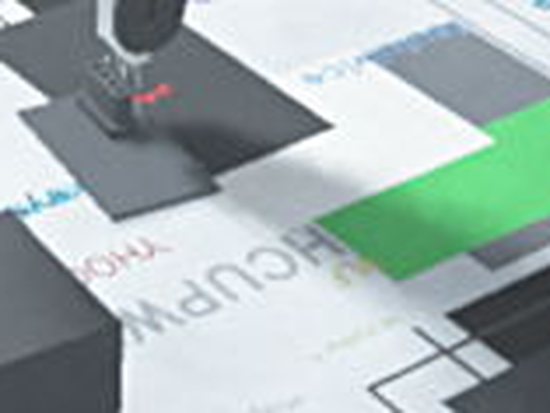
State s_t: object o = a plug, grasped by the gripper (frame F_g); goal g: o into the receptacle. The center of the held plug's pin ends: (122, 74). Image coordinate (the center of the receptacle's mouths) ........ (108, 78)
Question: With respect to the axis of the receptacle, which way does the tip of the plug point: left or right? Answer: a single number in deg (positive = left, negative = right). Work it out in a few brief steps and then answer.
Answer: Tip at (122, 74)
10 mm back along its center line: (123, 46)
If it were straight, that would be at (123, 46)
The difference has a component of 0.3 px left
At about 3.31 px/mm, that's 0.3 / 3.31 = 0.1 mm
Its top leans asin(0.1 / 10) = 1° that way, so its tip points right
So: -1
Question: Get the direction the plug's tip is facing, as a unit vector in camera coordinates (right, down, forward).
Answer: [-0.01, 0.86, 0.52]
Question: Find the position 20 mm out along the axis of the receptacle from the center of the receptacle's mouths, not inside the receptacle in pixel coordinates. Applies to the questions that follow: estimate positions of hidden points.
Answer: (110, 21)
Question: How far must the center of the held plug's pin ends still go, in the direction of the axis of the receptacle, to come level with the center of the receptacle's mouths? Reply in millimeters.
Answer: 0.3 mm
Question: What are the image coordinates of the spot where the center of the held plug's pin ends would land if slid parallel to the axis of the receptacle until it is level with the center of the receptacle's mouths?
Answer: (122, 75)
